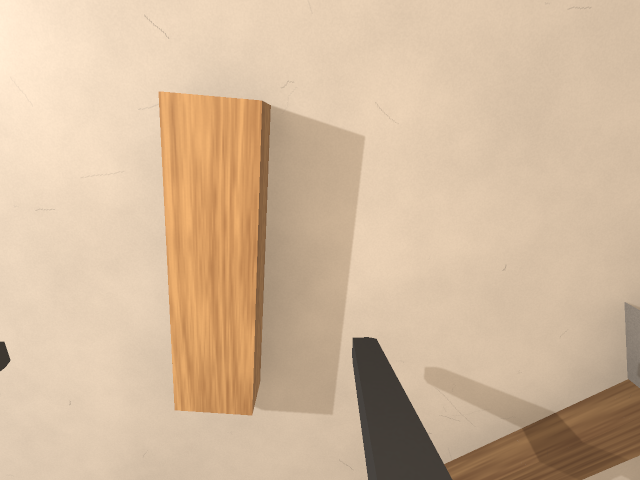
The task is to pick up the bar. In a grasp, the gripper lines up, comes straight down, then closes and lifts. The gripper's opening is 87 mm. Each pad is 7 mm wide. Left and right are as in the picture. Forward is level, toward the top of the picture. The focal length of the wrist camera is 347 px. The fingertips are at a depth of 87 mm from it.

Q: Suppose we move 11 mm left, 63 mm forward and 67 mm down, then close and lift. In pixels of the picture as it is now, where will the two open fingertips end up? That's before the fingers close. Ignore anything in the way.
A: (83, 105) and (311, 101)

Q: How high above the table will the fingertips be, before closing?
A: 7 mm

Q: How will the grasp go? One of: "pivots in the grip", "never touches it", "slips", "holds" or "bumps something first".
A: holds

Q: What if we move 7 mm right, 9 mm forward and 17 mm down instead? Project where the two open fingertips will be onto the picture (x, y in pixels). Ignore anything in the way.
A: (73, 289) and (372, 285)

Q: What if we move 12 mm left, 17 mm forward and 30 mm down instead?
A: (38, 249) and (308, 246)
